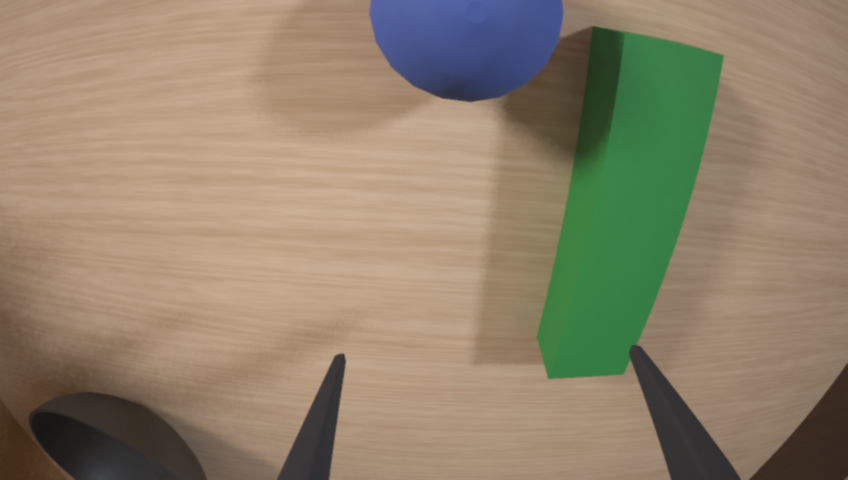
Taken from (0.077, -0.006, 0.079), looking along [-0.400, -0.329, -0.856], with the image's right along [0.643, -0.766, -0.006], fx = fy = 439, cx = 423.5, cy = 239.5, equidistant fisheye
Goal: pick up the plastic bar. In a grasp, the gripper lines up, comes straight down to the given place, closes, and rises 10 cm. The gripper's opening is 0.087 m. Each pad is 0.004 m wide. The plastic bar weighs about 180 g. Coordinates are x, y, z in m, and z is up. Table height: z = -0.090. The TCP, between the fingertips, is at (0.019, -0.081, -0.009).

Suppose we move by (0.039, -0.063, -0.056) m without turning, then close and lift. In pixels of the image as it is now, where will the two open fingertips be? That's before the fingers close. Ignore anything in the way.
(545, 274) and (714, 269)

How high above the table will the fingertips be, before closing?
0.025 m

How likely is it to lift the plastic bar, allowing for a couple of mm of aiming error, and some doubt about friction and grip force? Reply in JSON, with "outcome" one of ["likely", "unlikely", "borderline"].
{"outcome": "likely"}

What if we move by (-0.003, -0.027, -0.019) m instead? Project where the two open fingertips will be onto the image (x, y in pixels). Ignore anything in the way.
(411, 358) and (641, 347)

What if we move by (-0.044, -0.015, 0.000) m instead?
(315, 435) and (552, 433)

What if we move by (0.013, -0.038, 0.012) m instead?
(473, 421) and (720, 394)

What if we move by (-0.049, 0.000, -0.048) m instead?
(300, 335) and (499, 335)
